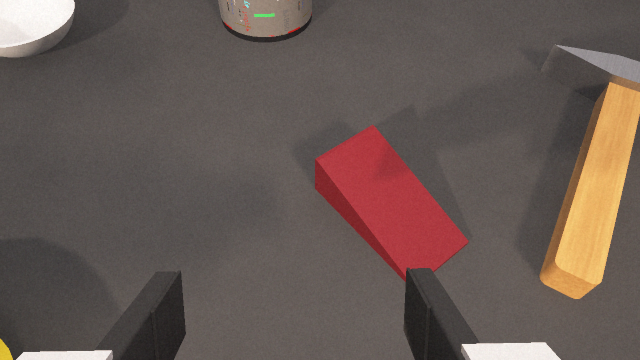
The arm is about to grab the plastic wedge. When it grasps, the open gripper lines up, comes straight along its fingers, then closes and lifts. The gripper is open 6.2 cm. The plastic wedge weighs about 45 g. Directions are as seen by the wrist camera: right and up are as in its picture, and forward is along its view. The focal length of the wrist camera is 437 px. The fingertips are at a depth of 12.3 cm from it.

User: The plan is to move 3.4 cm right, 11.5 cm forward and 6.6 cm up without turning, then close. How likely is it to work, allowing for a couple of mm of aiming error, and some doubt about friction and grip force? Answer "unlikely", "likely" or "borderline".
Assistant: unlikely
